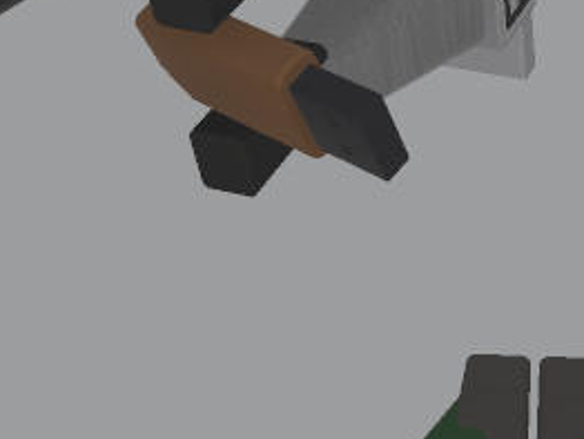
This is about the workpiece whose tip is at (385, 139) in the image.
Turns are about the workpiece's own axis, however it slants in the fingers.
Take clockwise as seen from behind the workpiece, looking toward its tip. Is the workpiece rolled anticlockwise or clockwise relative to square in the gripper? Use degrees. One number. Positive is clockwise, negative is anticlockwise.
15

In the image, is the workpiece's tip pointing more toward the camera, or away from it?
toward
